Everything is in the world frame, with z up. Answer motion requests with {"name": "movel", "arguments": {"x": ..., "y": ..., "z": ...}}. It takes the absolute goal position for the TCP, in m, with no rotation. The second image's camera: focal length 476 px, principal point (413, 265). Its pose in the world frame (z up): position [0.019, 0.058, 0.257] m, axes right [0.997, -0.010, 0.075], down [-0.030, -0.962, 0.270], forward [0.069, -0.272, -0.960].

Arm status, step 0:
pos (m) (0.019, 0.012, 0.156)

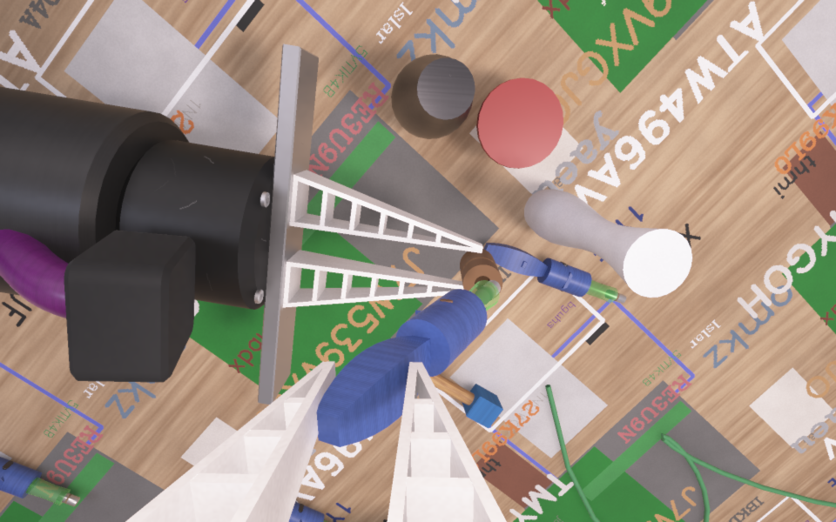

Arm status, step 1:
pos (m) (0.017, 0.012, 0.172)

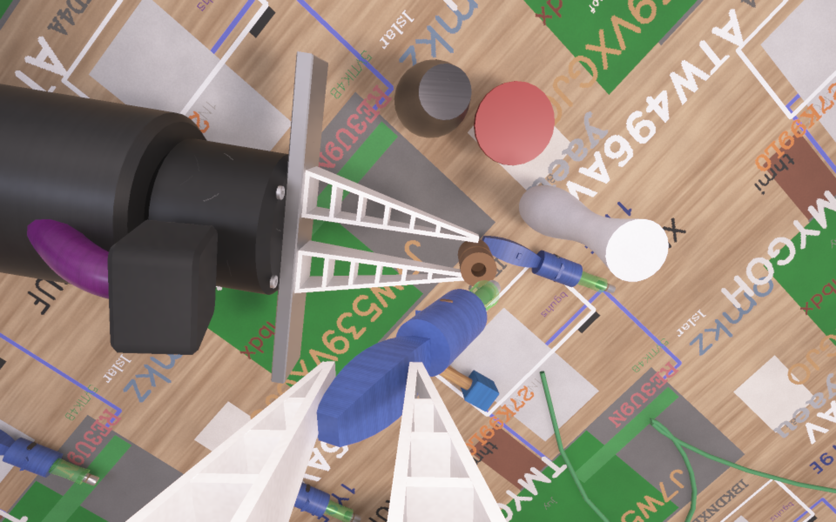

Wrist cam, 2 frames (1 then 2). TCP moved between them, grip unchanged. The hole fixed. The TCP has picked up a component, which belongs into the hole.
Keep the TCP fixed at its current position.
{"name": "movel", "arguments": {"x": 0.017, "y": 0.012, "z": 0.172}}
